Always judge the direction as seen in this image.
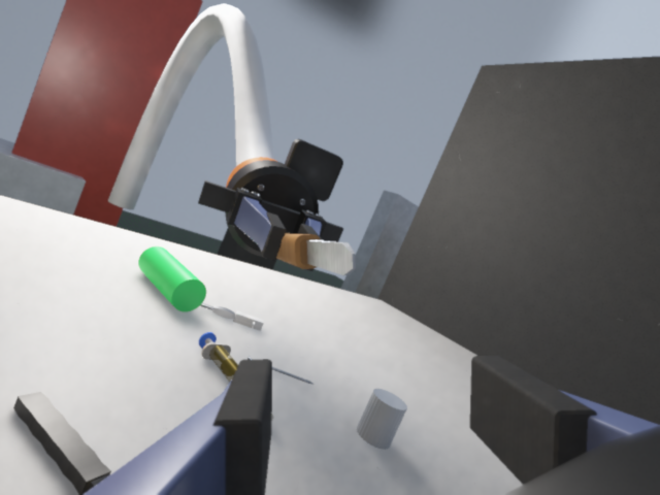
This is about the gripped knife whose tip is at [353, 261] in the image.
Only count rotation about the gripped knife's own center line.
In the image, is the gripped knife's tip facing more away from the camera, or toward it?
Toward
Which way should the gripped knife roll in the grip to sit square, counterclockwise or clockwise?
Clockwise
